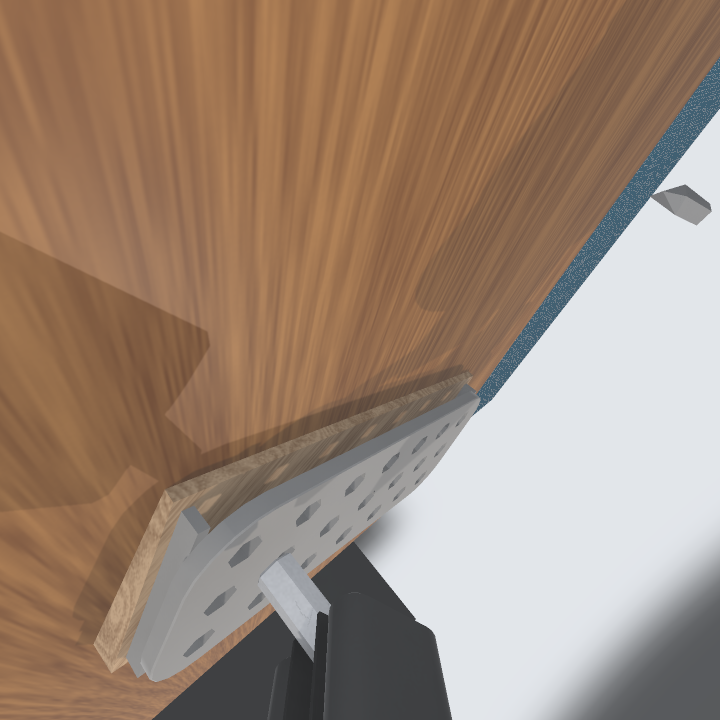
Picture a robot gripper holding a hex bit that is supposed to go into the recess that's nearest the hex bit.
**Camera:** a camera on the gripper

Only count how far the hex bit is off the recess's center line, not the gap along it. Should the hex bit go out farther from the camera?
Yes

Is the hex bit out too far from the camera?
No

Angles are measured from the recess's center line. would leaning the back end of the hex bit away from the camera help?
no

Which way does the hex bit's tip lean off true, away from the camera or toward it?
Toward

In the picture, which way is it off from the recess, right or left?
right

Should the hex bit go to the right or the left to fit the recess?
It should go to the left.

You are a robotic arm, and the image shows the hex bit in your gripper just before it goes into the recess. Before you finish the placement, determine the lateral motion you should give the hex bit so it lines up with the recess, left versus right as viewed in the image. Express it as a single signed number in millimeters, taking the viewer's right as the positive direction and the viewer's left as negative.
-2 mm
